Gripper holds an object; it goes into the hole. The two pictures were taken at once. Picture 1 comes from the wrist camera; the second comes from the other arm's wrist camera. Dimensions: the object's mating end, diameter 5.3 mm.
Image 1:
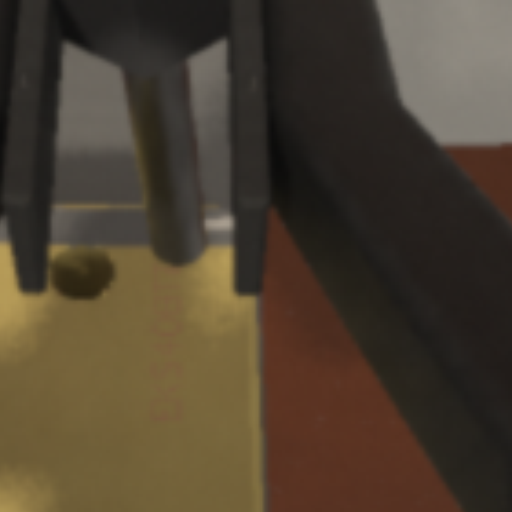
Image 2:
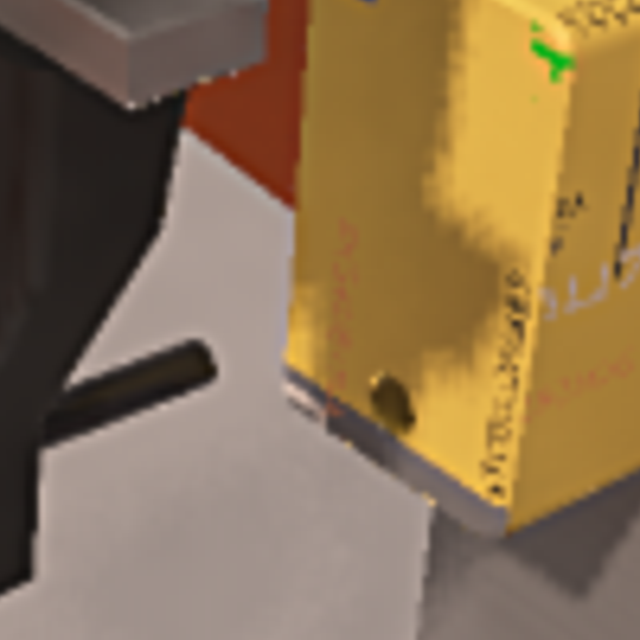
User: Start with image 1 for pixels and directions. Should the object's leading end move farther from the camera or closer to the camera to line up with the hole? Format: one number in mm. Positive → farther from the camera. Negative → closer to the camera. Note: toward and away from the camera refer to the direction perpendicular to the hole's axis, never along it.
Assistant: 8.3

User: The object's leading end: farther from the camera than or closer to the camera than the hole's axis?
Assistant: Closer
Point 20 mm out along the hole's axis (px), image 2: (261,465)
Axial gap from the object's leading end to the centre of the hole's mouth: 20.2 mm
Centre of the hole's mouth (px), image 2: (391,407)
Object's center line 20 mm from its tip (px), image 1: (165,144)
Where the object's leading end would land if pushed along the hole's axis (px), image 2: (333,306)

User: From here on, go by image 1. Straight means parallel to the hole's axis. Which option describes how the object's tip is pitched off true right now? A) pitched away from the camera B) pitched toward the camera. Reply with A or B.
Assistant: A
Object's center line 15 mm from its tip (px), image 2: (98,401)
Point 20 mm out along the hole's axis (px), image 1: (71,178)

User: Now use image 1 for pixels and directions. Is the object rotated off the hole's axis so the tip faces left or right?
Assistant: Right
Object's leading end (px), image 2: (199,362)

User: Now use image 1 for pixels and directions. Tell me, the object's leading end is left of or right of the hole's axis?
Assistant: Right

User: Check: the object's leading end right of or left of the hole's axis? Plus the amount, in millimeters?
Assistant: 10.0 mm right
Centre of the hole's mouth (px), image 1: (81,271)
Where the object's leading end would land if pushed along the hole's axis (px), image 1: (179,331)
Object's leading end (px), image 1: (178,242)
